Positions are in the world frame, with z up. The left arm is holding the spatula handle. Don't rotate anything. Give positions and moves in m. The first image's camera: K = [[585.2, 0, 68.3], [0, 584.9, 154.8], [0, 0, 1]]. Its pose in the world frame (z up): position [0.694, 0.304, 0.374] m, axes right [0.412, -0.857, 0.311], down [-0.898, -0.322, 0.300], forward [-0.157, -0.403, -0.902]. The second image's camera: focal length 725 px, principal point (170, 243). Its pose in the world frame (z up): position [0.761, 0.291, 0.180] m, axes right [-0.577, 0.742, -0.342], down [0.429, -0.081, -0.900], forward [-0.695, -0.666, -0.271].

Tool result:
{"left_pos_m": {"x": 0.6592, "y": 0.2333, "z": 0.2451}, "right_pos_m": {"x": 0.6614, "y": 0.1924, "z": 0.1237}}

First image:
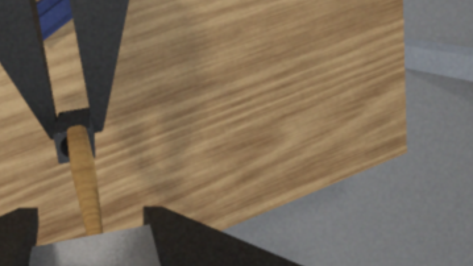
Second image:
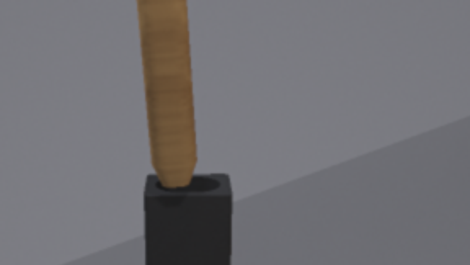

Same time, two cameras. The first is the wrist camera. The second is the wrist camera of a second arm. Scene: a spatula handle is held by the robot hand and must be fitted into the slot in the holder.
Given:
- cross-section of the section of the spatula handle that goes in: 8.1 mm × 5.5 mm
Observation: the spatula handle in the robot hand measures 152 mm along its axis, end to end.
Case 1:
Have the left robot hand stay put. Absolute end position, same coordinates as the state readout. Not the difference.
{"x": 0.6592, "y": 0.2333, "z": 0.2451}

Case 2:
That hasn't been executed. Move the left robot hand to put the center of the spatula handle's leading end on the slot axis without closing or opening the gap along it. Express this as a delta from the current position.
{"x": -0.0072, "y": -0.0026, "z": -0.0001}
